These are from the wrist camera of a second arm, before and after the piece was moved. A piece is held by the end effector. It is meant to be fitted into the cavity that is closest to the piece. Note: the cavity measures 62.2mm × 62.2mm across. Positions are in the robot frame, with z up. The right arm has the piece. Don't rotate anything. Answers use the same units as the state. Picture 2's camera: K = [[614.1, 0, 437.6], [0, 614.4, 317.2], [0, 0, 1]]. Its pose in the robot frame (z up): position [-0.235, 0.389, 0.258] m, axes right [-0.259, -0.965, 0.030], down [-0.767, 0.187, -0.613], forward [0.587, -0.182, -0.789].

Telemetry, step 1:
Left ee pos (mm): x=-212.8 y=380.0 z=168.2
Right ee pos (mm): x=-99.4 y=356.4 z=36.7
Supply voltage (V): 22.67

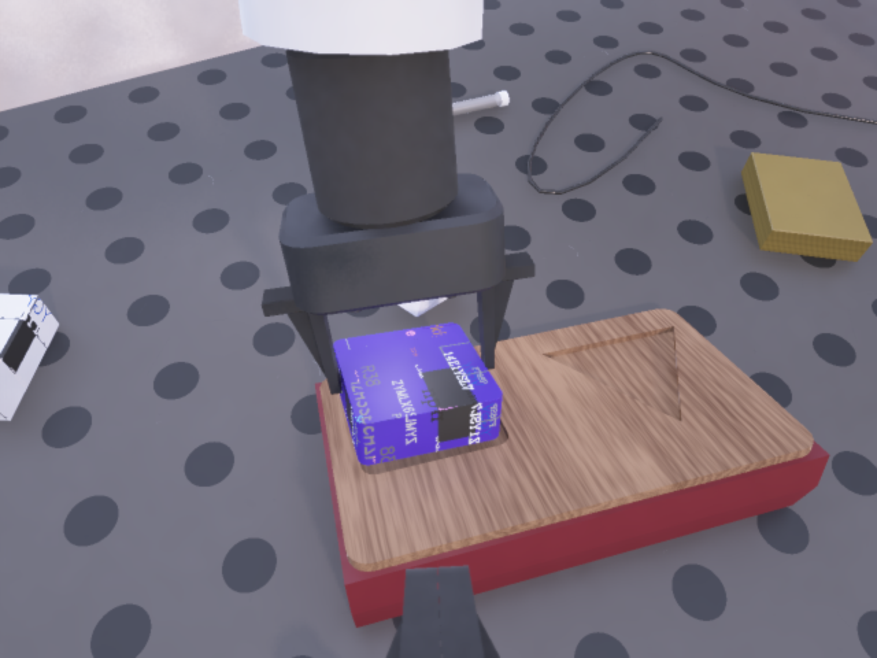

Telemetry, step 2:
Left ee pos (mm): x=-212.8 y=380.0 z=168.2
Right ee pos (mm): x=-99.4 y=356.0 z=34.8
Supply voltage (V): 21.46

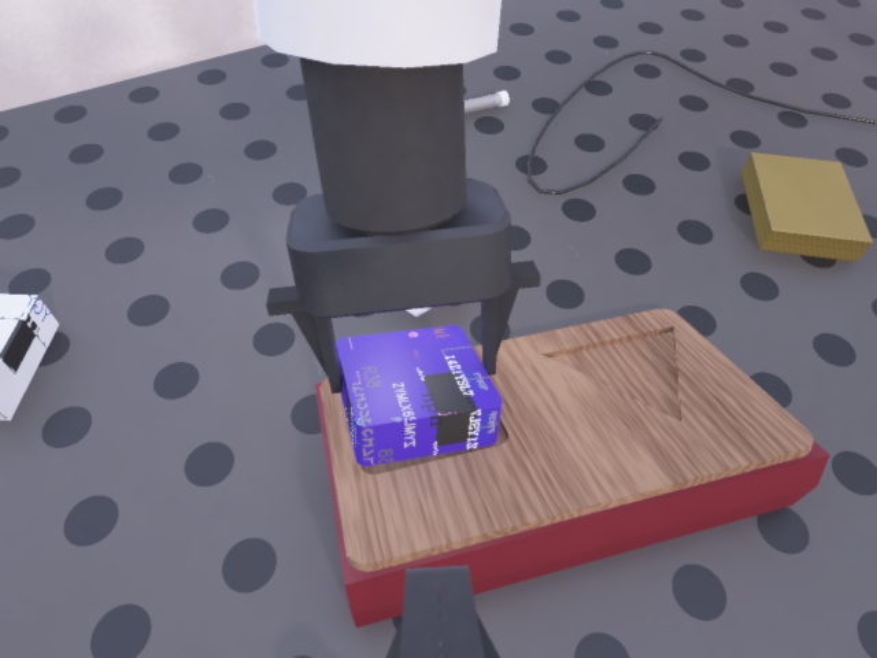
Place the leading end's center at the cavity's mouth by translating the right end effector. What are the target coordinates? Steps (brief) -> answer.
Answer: Now at x=-99.4 y=356.0 z=34.8
Move by x=0.4 y=-3.9 z=-4.3
x: -99.4 + 0.4 = -99.0
y: 356.0 - 3.9 = 352.1
z: 34.8 - 4.3 = 30.5
Answer: x=-99.0 y=352.1 z=30.5
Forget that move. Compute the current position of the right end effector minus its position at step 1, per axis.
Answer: x=0.0 y=-0.4 z=-1.9
